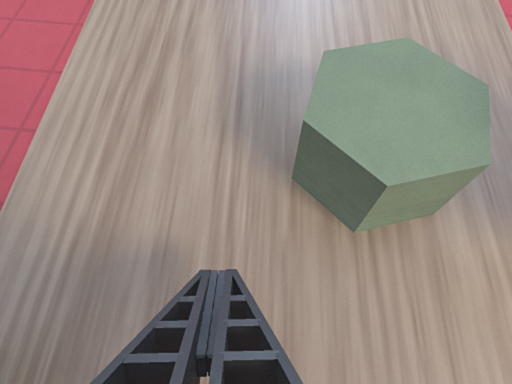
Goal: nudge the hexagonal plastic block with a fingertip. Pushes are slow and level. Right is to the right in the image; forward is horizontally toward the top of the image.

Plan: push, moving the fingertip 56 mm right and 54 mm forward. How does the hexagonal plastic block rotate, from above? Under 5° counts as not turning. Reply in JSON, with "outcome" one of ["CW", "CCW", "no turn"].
{"outcome": "no turn"}
